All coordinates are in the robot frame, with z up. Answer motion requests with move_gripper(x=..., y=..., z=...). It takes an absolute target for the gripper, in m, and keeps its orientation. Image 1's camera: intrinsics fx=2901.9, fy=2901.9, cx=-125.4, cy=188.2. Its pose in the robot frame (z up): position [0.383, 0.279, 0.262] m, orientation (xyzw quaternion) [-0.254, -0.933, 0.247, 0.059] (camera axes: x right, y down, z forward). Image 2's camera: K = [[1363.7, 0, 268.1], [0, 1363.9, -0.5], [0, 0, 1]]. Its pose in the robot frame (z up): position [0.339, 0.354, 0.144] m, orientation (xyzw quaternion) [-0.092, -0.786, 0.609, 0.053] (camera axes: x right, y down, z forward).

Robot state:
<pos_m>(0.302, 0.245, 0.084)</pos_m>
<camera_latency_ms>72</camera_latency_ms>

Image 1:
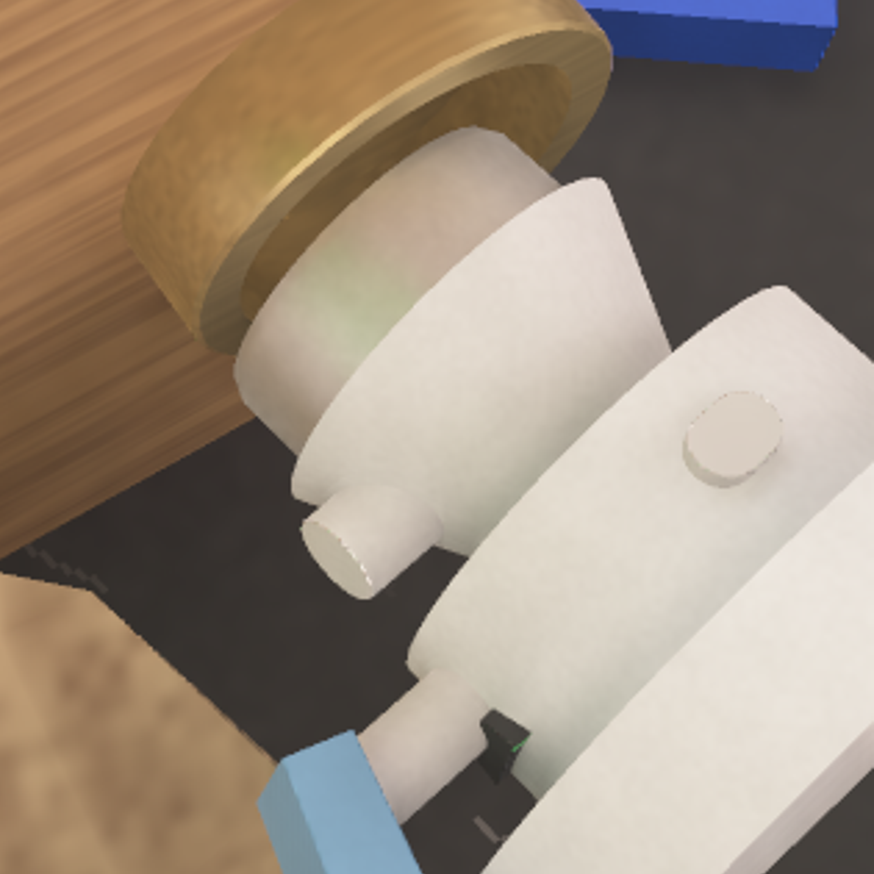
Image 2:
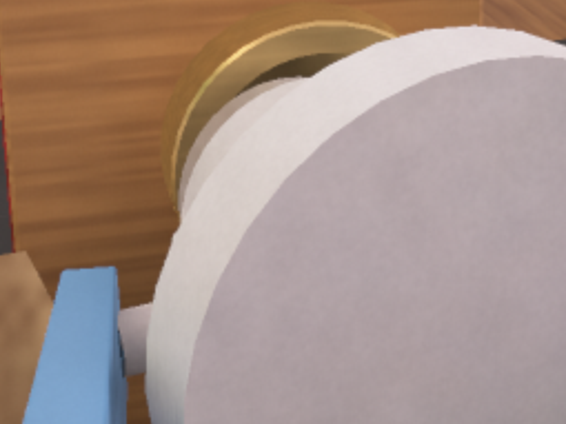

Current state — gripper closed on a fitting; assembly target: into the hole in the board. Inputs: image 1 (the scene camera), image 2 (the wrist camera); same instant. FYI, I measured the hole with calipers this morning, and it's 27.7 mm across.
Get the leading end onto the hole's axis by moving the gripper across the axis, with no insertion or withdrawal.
move_gripper(x=0.297, y=0.245, z=0.084)

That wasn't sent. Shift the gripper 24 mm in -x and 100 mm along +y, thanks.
move_gripper(x=0.278, y=0.345, z=0.084)
